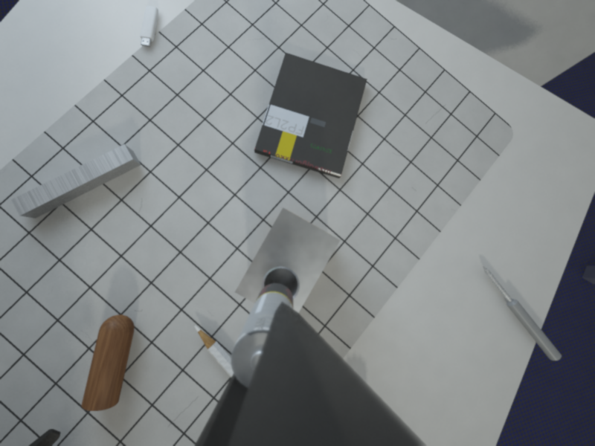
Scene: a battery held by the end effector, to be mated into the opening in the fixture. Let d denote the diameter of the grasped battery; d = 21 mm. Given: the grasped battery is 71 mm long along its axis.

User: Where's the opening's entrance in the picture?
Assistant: (280,285)
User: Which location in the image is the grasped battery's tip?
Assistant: (275,300)
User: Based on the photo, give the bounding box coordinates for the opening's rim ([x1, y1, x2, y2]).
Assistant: [263, 268, 297, 302]
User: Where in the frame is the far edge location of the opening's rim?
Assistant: (277,301)
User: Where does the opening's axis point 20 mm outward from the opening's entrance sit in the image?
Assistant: (278,293)
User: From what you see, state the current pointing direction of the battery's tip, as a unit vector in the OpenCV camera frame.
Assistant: [-0.01, -0.01, 1.00]
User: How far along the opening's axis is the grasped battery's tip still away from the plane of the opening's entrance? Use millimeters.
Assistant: Hard to tell from nearly end-on: roughly 16 to 36 mm. A side view would settle it.
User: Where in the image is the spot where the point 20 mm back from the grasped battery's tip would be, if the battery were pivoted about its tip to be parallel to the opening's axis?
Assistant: (272,312)
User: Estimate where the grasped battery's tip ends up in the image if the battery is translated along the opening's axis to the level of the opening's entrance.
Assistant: (277,291)
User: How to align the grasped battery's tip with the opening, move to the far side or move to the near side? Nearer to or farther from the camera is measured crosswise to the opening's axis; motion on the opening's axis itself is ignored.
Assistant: Near side
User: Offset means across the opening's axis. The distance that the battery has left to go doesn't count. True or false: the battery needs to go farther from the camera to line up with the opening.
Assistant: False
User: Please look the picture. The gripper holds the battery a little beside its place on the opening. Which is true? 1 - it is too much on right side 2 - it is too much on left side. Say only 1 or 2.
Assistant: 2
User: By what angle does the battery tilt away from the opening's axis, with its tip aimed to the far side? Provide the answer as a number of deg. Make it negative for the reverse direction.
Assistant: 1
